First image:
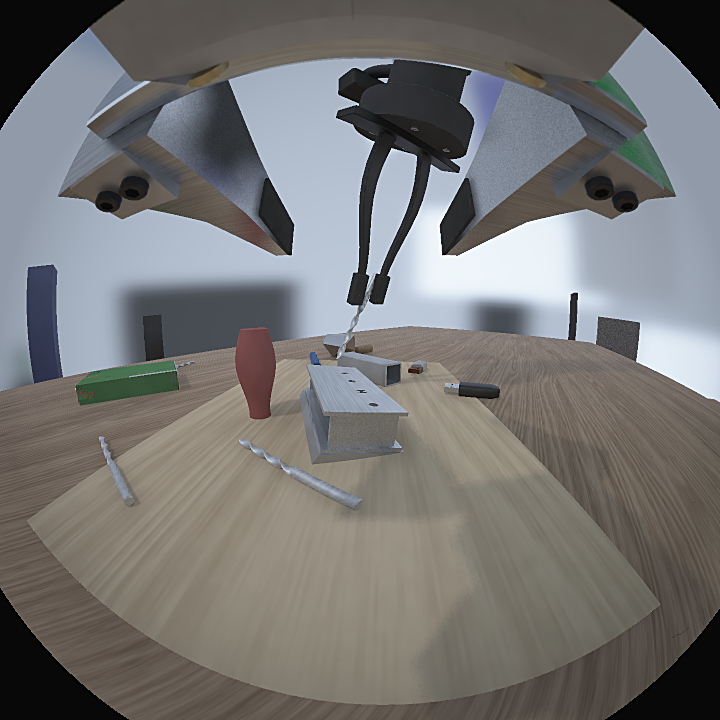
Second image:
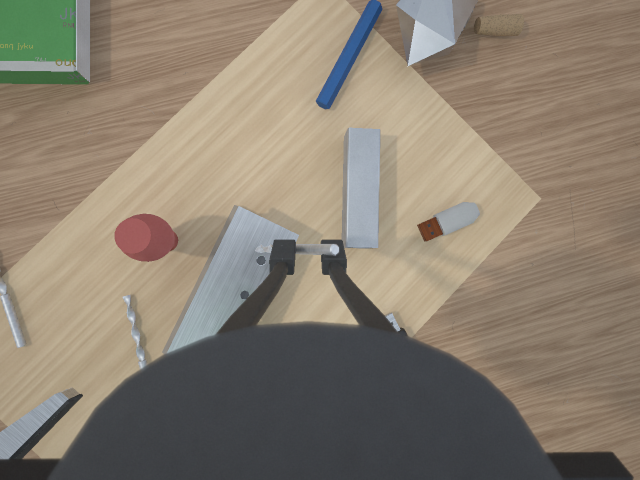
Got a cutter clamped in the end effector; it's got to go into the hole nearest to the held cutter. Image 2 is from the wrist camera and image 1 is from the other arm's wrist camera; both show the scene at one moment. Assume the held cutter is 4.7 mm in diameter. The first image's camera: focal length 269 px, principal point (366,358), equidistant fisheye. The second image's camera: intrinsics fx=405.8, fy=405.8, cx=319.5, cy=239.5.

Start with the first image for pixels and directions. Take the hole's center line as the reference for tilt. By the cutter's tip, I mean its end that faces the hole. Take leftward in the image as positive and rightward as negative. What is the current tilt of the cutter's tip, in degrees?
17.6°
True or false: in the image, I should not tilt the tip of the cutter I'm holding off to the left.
True
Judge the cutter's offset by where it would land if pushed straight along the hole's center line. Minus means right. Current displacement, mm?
6 mm
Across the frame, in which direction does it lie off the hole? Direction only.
left
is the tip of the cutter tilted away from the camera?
no
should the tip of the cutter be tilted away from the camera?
yes
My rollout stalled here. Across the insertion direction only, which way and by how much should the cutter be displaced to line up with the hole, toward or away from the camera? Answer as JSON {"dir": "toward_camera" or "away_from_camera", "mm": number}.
{"dir": "toward_camera", "mm": 4}
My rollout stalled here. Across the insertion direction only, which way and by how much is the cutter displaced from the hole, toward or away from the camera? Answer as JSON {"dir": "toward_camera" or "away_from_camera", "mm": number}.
{"dir": "away_from_camera", "mm": 4}
